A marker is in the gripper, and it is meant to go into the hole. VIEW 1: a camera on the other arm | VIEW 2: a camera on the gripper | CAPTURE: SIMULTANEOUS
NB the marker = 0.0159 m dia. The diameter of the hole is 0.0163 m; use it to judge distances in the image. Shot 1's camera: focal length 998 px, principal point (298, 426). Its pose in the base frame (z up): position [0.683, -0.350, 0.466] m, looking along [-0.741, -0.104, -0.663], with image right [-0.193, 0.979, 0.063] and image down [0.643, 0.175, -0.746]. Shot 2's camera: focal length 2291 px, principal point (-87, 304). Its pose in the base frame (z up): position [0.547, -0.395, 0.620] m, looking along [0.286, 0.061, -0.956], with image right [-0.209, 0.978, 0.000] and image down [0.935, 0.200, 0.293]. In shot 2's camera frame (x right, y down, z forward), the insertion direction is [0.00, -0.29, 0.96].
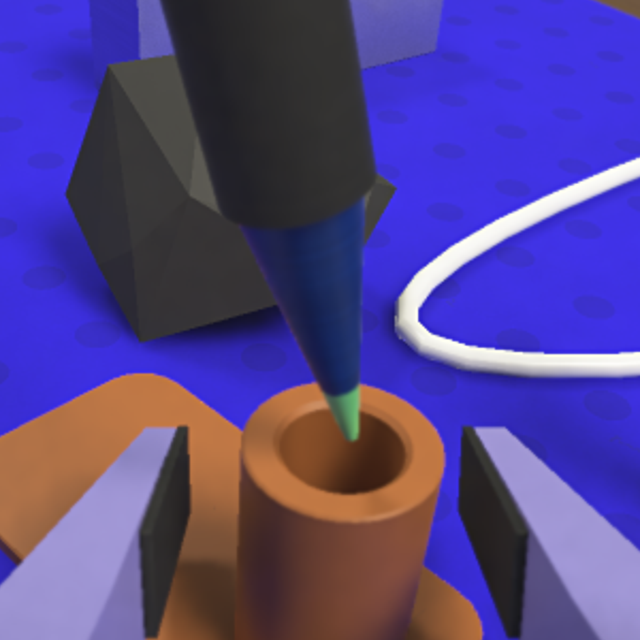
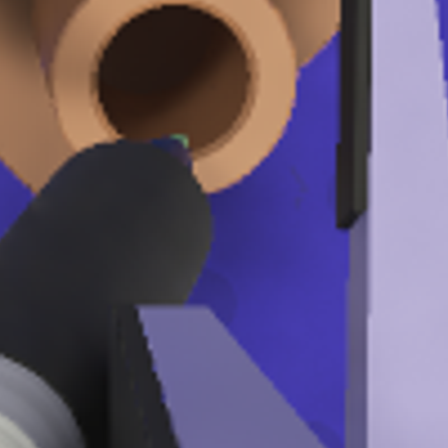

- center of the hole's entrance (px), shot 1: (343, 444)
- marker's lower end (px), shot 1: (351, 436)
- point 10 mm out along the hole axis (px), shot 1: (350, 383)
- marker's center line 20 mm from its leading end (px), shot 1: (321, 301)
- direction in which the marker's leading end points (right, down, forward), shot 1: [0.19, 0.73, 0.66]
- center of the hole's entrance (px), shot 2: (174, 82)
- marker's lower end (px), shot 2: (180, 140)
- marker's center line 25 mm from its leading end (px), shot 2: (141, 200)
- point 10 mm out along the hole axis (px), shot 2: (184, 101)
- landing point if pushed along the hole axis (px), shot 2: (173, 128)
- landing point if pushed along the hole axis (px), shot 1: (346, 472)

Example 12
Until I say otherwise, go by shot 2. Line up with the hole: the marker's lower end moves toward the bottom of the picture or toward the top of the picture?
up

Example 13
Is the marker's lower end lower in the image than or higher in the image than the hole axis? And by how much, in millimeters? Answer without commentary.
5.0 mm lower

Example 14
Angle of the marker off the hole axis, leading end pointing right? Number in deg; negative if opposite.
14.7

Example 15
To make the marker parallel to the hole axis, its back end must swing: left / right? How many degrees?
14.7° right
